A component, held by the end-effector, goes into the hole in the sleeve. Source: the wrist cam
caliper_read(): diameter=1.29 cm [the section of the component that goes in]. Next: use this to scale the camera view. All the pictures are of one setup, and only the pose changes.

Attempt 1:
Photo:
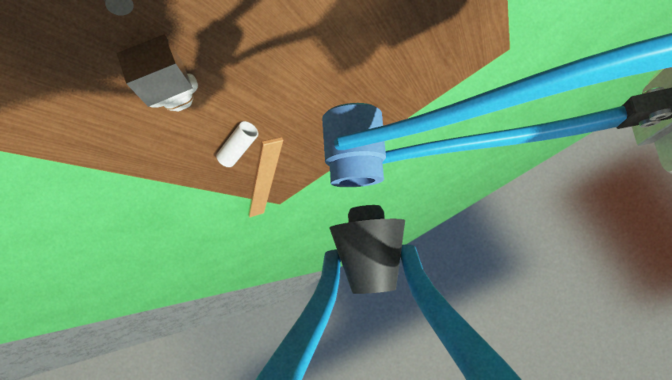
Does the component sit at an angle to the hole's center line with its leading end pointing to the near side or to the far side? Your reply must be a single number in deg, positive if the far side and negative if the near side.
+1

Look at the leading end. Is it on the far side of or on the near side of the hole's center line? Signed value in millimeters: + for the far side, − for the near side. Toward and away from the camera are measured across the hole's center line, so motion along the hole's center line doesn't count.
0

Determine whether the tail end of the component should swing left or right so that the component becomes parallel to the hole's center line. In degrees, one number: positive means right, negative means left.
-1
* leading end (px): [365, 207]

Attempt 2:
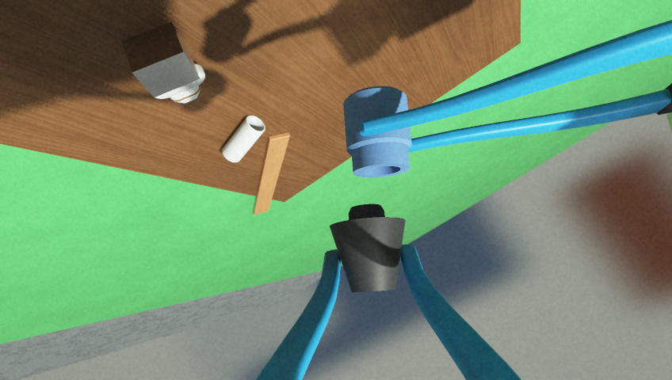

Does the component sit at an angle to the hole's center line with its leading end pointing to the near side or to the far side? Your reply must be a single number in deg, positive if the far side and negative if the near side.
+3

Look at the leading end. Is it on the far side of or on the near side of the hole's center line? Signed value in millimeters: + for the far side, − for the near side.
+8

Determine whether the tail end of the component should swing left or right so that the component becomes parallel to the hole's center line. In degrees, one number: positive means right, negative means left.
0
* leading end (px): [365, 207]

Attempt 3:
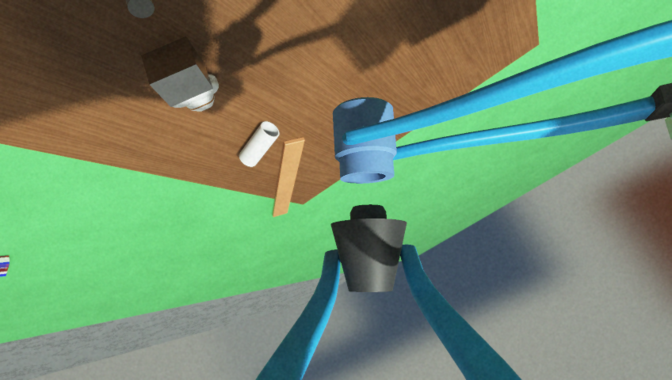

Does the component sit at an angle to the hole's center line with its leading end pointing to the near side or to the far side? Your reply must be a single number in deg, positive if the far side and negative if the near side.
+1

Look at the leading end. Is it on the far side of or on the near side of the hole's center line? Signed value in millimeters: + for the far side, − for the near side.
+2

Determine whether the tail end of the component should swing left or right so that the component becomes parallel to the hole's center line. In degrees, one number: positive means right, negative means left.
+2
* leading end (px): [367, 207]

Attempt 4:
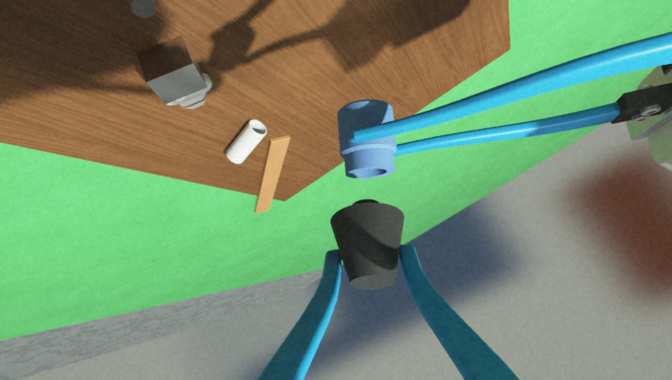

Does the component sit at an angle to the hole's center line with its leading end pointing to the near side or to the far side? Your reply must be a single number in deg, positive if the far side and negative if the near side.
+21

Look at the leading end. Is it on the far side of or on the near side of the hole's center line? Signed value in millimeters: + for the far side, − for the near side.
-5
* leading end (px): [365, 206]

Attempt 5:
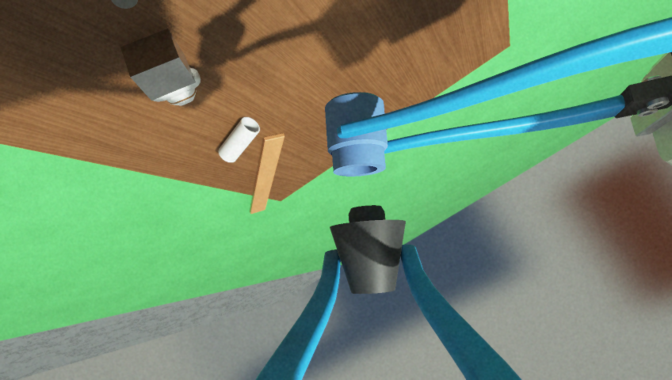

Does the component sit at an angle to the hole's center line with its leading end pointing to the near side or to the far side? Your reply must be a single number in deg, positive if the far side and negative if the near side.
0

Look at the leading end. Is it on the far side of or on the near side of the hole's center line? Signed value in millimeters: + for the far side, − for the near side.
-2

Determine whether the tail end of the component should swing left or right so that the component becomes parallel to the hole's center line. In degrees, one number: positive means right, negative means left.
0
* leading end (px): [366, 207]

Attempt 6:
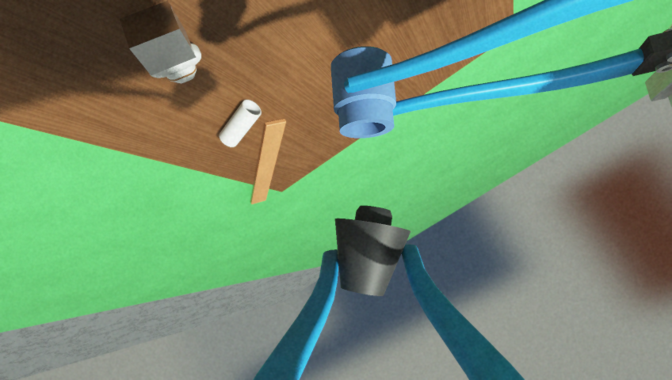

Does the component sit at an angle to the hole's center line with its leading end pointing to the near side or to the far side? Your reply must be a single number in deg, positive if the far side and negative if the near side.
-1

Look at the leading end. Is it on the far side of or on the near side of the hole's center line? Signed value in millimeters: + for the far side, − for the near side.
+6

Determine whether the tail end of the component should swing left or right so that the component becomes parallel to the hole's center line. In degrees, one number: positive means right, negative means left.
+14
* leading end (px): [375, 208]

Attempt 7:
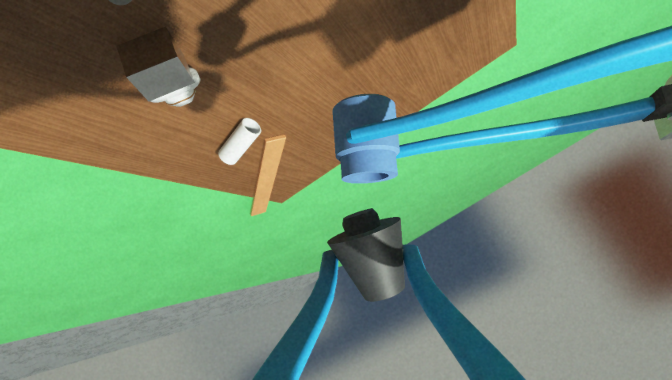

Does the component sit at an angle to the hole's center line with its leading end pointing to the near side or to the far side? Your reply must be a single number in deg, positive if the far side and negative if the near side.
-13

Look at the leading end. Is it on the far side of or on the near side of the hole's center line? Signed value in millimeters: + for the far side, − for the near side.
+3

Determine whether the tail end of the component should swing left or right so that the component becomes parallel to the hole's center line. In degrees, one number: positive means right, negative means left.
-14
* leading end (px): [357, 213]
